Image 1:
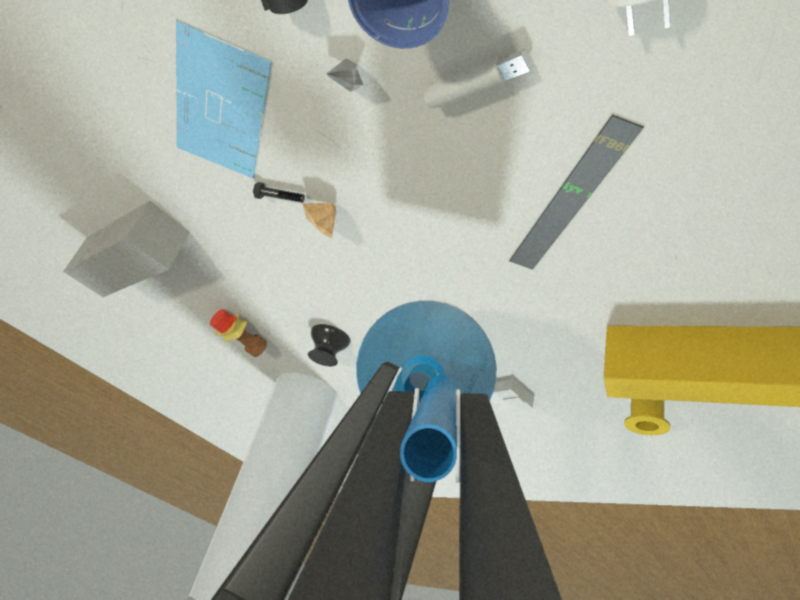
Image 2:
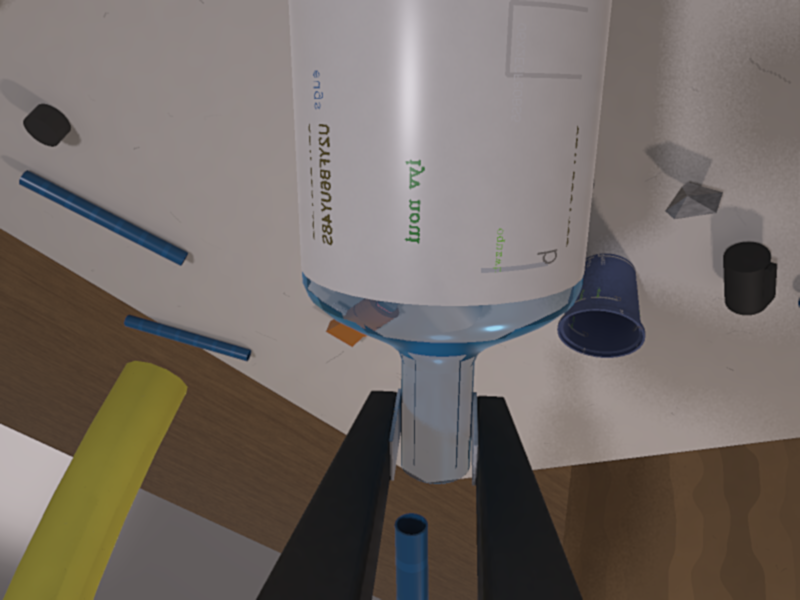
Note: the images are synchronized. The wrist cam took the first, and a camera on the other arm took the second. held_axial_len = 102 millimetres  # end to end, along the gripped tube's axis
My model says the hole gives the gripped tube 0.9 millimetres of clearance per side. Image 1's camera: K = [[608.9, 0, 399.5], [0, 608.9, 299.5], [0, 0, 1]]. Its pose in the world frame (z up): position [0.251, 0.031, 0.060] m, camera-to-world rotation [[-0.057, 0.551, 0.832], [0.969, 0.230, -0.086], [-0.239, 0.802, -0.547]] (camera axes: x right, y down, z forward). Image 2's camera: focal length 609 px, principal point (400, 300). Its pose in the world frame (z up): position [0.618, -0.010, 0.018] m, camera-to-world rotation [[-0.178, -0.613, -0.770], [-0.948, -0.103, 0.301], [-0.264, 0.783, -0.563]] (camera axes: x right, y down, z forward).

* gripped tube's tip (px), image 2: (411, 524)
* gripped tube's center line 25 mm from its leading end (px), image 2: (412, 590)
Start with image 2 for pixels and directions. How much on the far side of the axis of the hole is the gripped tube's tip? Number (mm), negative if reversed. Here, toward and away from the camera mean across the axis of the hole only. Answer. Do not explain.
7.2
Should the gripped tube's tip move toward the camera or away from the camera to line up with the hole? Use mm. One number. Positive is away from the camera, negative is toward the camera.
-7.2
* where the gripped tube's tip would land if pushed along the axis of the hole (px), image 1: (442, 379)
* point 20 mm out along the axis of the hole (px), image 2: (433, 525)
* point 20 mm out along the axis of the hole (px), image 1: (415, 395)
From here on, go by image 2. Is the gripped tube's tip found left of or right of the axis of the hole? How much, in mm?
left, 6.4 mm
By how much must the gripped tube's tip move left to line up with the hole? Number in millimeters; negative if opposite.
-6.4
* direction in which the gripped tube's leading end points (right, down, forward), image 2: [-0.02, -0.94, -0.35]
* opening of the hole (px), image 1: (419, 387)
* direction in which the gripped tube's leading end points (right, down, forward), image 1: [0.09, 0.04, 1.00]
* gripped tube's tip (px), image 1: (441, 389)
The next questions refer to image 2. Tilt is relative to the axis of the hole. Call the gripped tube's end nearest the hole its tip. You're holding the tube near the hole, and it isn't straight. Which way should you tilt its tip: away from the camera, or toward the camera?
away
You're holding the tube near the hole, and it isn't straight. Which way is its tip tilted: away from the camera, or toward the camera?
toward
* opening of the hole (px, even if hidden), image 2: (435, 464)
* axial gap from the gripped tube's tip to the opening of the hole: 25.4 mm
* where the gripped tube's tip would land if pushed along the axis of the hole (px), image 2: (412, 448)
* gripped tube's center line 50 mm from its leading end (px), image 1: (437, 410)
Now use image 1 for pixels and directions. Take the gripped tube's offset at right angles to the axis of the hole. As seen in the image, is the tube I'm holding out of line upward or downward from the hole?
upward
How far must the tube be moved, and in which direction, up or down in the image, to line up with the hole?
3.2 mm down
